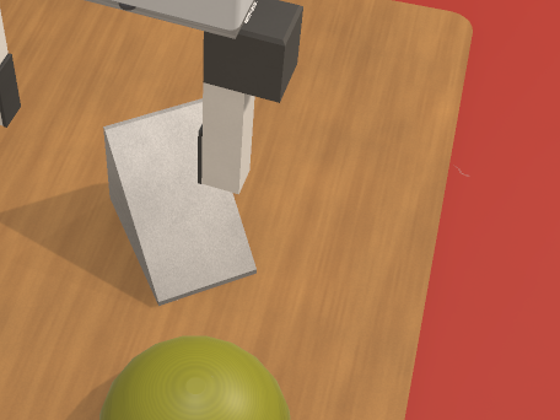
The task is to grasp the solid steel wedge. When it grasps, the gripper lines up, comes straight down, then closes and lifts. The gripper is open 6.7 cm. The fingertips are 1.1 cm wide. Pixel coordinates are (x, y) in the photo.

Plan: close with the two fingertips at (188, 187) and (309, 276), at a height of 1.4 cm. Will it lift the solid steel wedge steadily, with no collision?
No.
